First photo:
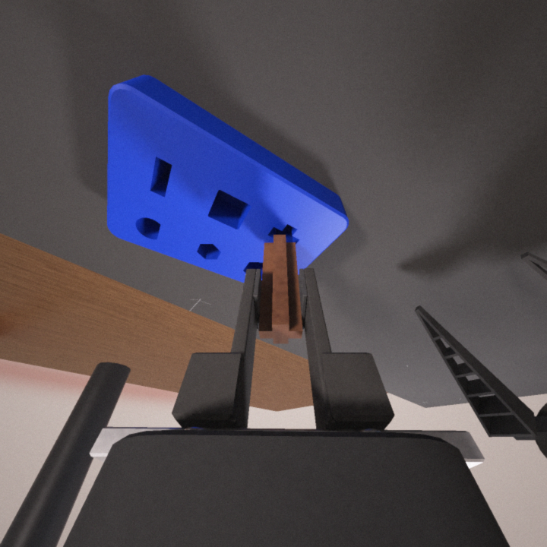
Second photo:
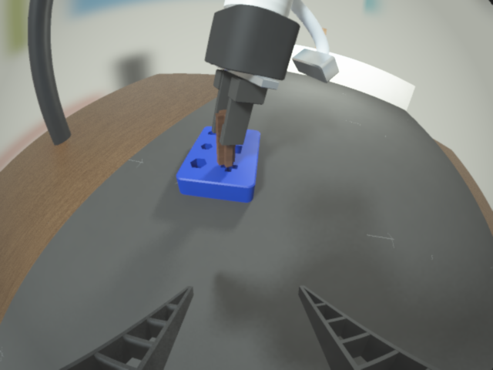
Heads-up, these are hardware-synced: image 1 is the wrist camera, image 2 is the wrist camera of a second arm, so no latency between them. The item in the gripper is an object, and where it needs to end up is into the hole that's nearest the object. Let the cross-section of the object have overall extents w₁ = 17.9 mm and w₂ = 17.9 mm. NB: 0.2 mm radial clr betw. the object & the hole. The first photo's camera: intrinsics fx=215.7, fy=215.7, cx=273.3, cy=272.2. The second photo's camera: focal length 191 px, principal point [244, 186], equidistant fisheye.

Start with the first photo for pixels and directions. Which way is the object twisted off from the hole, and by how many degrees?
Counterclockwise, 32°

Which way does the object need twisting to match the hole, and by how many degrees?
Clockwise, 32°

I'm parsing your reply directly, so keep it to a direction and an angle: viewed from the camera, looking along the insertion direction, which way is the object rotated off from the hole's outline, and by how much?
counterclockwise 32°

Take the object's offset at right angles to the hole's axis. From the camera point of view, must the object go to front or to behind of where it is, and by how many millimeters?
To front, 2.8 mm

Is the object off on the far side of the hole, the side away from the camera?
Yes

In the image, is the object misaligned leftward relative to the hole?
Yes

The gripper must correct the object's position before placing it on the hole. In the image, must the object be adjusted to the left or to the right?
To the right
